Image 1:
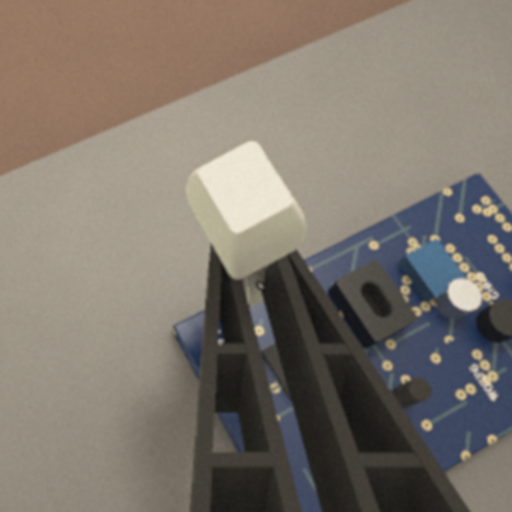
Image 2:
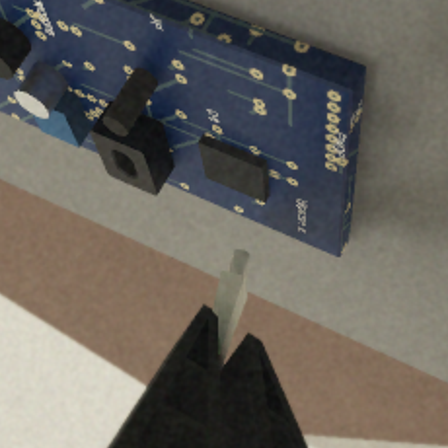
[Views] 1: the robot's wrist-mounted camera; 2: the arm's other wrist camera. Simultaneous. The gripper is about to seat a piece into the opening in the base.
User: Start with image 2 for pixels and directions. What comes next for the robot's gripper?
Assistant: Tilt the piece's tail end 12° left and 5° to the far side, pivoting on its leading end. Move the piece 24 mm left and 4 mm to the near side. Then guide it straight in.
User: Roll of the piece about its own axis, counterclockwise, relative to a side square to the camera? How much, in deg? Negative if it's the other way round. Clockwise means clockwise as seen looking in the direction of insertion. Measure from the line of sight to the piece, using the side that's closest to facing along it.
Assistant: +10
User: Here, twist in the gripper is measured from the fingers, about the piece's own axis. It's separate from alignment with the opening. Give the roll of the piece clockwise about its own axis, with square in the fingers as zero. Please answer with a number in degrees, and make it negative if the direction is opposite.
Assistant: -26
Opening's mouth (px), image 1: (376, 299)
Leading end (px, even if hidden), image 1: (247, 287)
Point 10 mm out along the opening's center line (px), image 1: (396, 282)
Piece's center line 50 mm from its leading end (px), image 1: (244, 199)
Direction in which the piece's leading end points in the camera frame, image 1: [0.18, 0.32, 0.93]
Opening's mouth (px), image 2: (124, 164)
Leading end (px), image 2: (242, 257)
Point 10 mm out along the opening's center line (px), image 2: (93, 215)
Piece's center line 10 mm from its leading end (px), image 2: (226, 311)
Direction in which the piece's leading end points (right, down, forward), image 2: [0.27, -0.92, 0.27]
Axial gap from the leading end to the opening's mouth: 1 mm
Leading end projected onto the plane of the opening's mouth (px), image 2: (246, 251)
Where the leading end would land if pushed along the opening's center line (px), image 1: (245, 289)
